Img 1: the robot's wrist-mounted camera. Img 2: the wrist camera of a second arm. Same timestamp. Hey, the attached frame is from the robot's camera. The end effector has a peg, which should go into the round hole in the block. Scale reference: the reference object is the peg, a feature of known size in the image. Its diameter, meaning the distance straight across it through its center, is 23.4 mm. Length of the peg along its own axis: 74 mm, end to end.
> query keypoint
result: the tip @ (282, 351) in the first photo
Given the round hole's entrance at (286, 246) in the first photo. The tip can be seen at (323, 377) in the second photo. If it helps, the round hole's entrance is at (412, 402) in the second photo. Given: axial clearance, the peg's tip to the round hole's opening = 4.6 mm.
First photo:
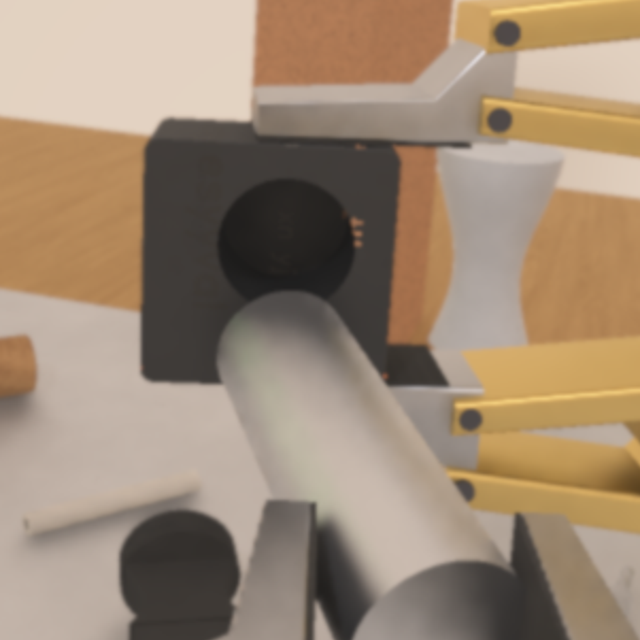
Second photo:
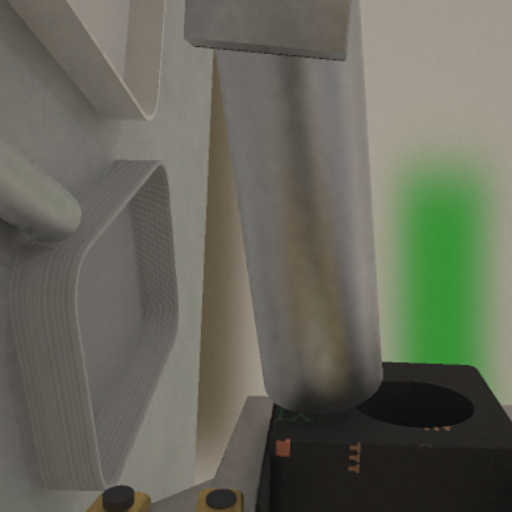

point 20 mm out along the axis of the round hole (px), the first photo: (288, 279)
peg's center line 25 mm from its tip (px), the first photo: (323, 425)
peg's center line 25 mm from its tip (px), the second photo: (311, 262)
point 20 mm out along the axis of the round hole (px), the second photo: (419, 304)
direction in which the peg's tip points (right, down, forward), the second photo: [0.08, 0.91, 0.41]
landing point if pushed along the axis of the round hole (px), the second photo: (322, 399)
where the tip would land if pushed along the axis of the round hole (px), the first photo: (282, 342)
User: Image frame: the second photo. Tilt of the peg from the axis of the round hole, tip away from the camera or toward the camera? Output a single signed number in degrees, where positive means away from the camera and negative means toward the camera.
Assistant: 15
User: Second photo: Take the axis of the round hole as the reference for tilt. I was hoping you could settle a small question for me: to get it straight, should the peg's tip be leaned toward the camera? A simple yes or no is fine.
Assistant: Yes
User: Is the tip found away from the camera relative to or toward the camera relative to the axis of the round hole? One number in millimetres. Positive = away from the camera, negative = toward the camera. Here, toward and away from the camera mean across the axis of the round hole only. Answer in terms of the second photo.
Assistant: -1
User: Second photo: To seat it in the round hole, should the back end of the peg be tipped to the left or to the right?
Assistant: right
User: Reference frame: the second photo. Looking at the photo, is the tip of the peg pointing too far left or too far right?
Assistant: It's pointing too far right.
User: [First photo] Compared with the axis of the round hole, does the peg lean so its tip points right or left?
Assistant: left
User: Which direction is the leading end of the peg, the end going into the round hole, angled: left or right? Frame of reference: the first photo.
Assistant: left
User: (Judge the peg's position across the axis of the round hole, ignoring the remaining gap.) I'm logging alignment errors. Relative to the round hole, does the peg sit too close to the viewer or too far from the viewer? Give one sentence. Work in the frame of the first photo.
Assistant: It sits too far from the viewer.
